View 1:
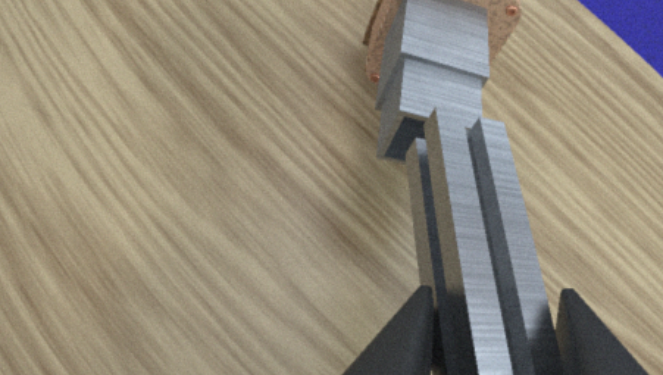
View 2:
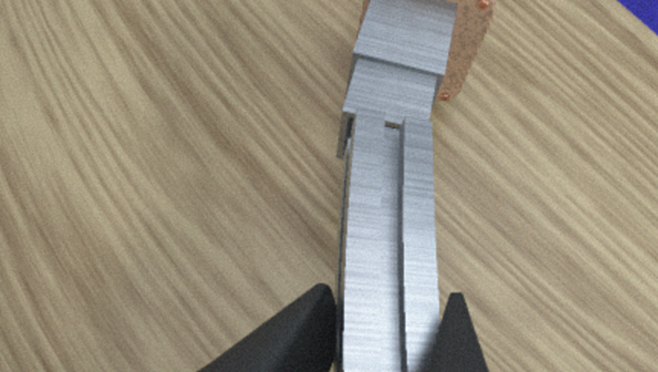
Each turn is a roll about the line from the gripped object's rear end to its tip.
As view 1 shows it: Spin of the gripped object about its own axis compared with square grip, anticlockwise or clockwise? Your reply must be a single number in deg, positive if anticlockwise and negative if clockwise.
-28

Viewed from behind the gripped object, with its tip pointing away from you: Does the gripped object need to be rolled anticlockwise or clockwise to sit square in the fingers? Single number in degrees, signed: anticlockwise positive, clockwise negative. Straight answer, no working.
28
